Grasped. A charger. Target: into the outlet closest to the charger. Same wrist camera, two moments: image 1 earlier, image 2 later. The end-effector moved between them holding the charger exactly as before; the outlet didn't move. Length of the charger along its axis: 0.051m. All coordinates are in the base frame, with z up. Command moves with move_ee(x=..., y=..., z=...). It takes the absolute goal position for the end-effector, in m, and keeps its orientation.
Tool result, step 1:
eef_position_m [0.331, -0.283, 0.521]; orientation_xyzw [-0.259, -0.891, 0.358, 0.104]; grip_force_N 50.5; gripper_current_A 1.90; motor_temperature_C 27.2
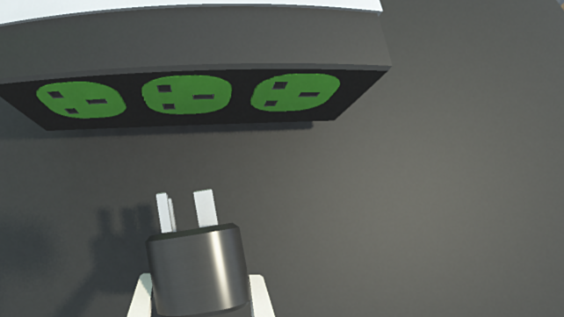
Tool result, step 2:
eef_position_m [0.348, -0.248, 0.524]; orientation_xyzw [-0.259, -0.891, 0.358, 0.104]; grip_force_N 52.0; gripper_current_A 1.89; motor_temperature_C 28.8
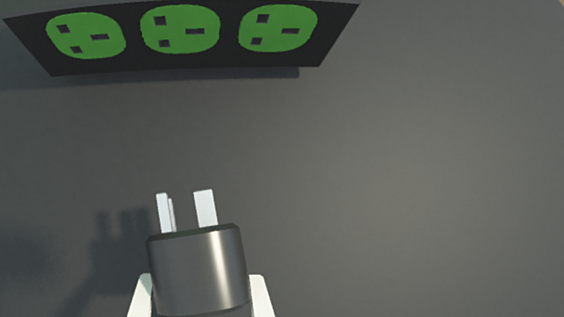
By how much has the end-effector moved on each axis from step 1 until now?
[0.017, 0.035, 0.003]
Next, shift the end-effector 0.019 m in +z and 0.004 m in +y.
move_ee(x=0.348, y=-0.244, z=0.543)
